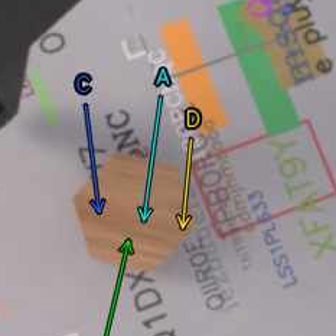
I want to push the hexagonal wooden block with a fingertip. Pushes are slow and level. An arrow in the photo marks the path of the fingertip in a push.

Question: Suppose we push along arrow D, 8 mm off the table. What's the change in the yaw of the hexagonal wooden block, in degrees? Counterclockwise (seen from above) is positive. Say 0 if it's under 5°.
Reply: -40
